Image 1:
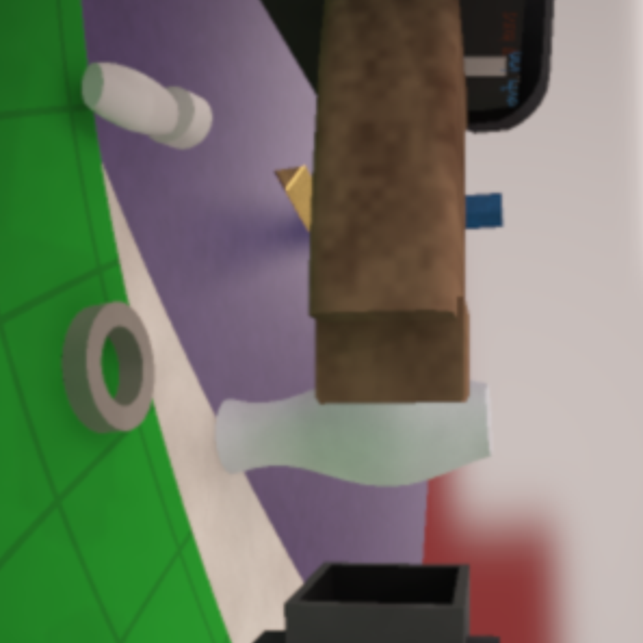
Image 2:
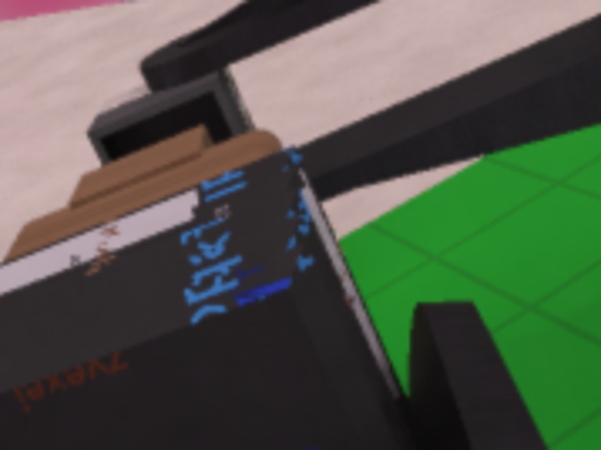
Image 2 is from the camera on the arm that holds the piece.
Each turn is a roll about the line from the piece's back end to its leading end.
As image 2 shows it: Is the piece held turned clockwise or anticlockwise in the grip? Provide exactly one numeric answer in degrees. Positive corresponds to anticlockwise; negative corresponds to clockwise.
22.2
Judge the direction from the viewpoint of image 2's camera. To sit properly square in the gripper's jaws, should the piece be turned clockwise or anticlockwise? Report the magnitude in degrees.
Clockwise, 22.2°
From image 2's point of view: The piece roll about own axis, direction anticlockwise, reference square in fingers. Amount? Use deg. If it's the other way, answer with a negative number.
22.2
